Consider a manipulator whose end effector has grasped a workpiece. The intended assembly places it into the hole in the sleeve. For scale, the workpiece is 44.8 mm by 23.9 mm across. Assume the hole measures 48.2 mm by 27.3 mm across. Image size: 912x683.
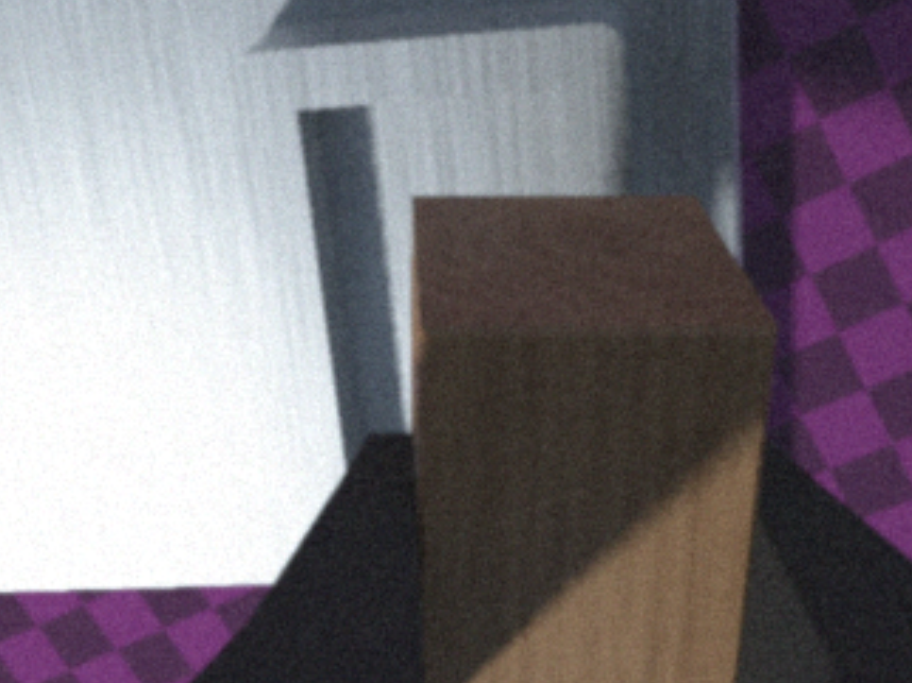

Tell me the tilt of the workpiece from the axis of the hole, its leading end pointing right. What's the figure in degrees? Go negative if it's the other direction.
-7
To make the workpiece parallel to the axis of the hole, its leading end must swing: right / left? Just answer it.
right
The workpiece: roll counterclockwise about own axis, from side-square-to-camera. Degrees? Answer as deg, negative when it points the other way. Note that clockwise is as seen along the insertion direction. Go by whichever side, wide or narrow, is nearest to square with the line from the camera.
-13
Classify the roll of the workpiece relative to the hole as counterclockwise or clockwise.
clockwise
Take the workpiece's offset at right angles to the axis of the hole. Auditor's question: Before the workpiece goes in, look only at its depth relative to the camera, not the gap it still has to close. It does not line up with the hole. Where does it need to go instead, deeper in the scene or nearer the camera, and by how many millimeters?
Deeper in the scene, 2 mm
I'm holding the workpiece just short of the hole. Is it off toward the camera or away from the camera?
It's off toward the camera.
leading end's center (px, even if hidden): x=542, y=432
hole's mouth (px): x=450, y=321
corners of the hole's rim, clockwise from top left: x=296, y=110, x=563, y=89, x=591, y=514, x=351, y=522
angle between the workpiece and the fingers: 0 degrees
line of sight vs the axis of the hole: 23 degrees
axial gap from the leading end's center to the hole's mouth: 27 mm
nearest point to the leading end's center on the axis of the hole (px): x=422, y=432
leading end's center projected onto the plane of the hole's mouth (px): x=552, y=320
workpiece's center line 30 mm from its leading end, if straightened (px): x=525, y=613
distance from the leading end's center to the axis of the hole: 11 mm
